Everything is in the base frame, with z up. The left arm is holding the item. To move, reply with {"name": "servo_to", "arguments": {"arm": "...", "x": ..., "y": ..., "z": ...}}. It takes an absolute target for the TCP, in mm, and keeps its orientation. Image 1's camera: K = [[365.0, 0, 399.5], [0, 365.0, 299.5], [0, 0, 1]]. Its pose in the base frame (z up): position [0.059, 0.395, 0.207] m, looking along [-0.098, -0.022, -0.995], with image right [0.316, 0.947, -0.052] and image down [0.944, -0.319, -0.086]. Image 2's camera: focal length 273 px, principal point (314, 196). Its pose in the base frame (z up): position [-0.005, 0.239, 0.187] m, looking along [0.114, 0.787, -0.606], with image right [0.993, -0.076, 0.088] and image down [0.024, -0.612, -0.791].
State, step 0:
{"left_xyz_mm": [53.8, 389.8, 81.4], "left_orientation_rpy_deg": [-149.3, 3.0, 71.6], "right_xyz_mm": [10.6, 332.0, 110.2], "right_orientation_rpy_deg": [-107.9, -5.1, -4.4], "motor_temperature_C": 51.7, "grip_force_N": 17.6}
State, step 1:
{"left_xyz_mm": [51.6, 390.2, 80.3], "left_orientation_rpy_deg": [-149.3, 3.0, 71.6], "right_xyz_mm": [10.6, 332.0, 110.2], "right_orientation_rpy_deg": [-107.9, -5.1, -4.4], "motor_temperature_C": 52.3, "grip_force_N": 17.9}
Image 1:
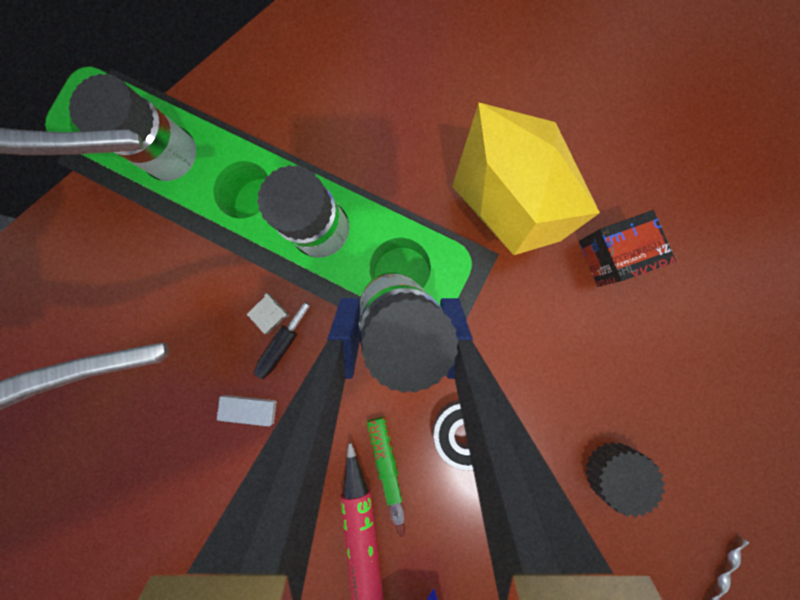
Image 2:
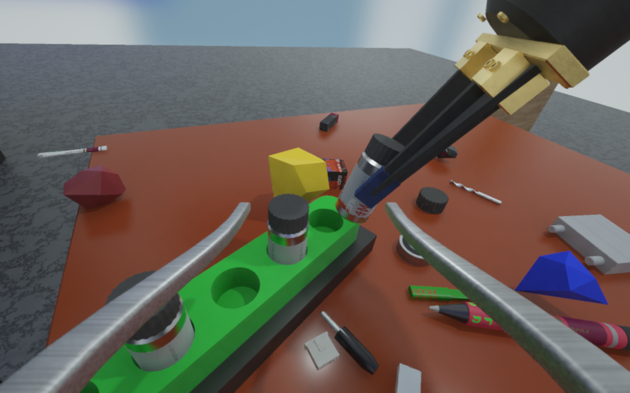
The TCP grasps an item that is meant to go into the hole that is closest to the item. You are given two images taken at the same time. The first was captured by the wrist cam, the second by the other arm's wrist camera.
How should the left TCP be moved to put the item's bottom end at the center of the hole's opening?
{"name": "servo_to", "arguments": {"arm": "left", "x": 36.0, "y": 398.2, "z": 65.8}}
